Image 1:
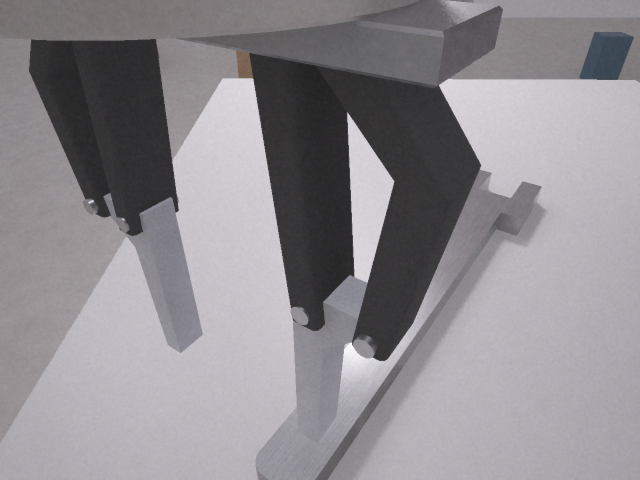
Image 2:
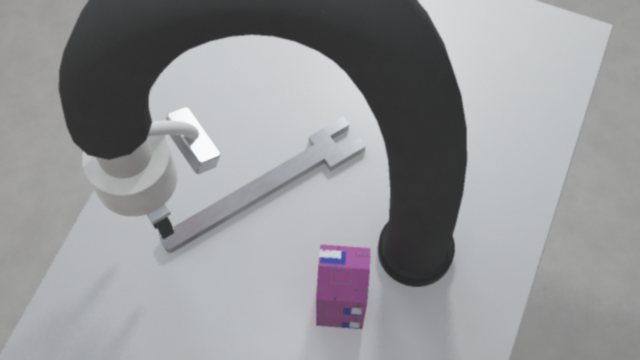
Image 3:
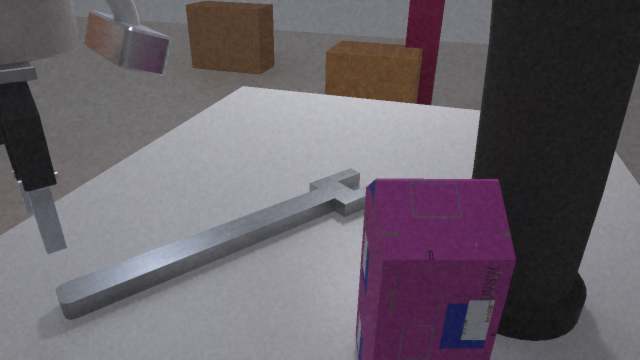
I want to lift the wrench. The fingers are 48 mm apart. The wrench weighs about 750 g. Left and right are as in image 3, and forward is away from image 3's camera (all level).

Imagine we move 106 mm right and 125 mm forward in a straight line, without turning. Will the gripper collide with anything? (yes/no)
no
